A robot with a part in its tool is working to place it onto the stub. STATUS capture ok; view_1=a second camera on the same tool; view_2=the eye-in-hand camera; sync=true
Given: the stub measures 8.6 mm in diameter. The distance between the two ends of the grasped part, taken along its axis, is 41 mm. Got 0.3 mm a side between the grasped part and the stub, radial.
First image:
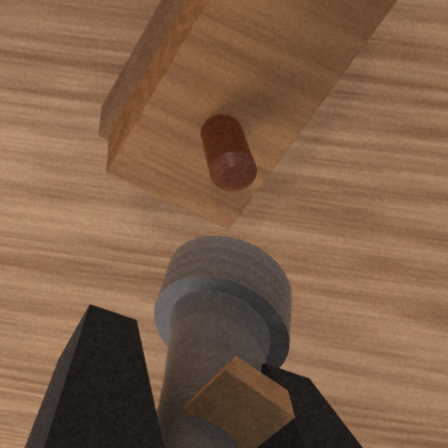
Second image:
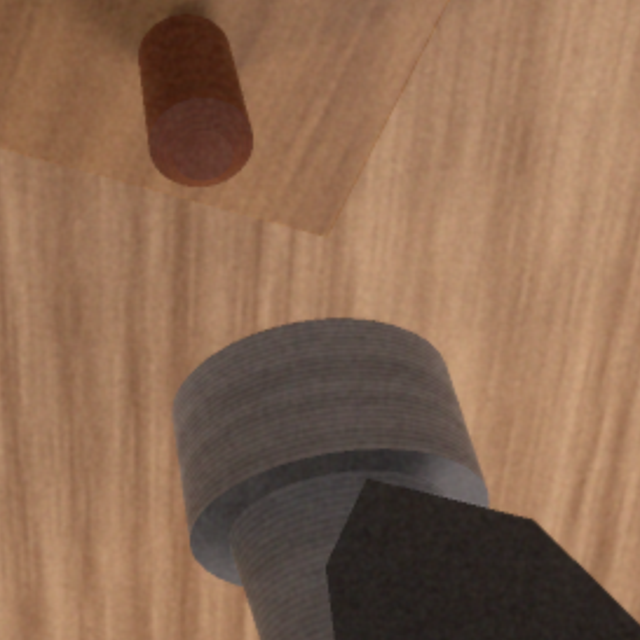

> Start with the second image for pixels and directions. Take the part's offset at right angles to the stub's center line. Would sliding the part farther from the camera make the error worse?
Yes
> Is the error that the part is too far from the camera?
Yes
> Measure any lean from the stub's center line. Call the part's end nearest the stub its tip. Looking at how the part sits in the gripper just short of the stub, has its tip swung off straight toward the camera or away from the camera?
Its tip has swung 15.9° toward the camera.
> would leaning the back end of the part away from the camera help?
no
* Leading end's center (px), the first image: [227, 284]
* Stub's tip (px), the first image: [234, 177]
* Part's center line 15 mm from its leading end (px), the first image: [211, 366]
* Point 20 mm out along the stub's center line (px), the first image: [257, 249]
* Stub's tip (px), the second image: [203, 156]
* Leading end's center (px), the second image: [308, 396]
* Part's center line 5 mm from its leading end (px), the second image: [324, 466]
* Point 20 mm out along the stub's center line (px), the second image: [234, 317]
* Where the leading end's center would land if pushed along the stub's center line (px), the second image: [258, 196]
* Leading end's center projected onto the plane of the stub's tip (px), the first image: [208, 195]
